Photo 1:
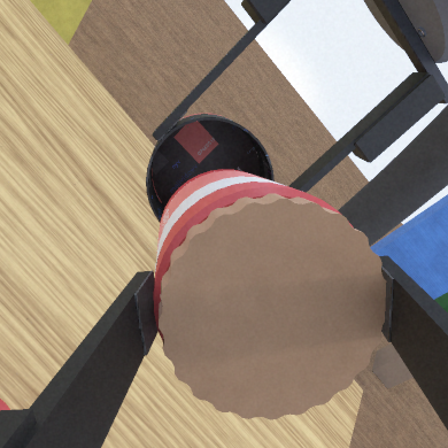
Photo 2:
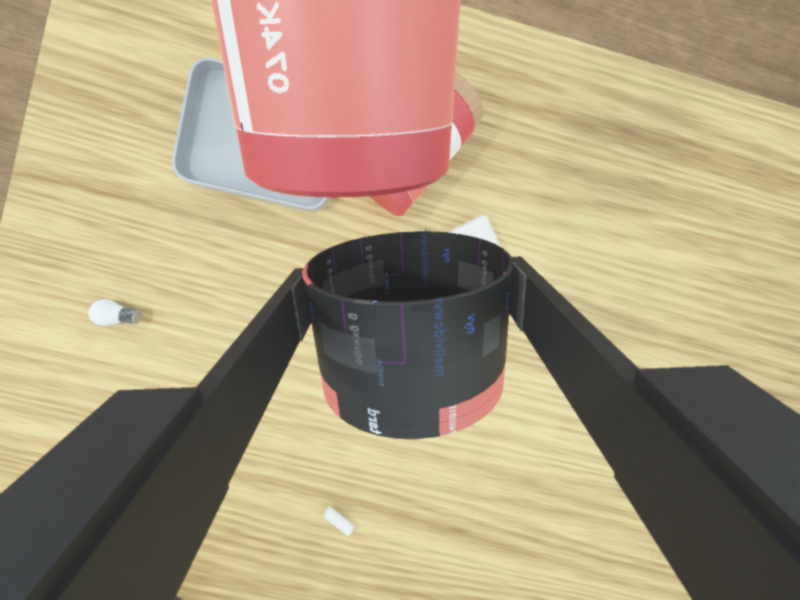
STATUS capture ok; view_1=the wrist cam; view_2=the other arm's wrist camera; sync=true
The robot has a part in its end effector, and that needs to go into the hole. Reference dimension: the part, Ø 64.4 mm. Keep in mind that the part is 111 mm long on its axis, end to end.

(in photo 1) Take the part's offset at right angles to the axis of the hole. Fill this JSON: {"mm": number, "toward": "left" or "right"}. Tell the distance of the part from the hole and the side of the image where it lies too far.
{"mm": 4.2, "toward": "right"}
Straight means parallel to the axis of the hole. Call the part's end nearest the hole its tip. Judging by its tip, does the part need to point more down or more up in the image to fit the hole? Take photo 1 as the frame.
up
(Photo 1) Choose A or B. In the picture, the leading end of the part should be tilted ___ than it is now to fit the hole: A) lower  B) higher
B
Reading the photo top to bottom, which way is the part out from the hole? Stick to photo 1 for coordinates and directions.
Toward the bottom
